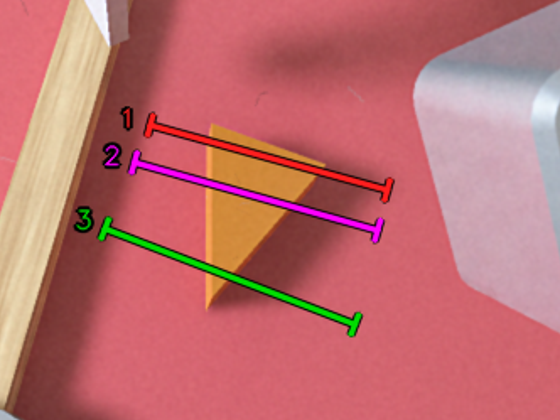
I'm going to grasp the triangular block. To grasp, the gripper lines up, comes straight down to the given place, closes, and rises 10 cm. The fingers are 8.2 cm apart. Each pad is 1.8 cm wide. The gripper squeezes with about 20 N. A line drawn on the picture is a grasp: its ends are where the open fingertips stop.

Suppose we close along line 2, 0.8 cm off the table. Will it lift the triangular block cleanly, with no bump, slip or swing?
Yes.
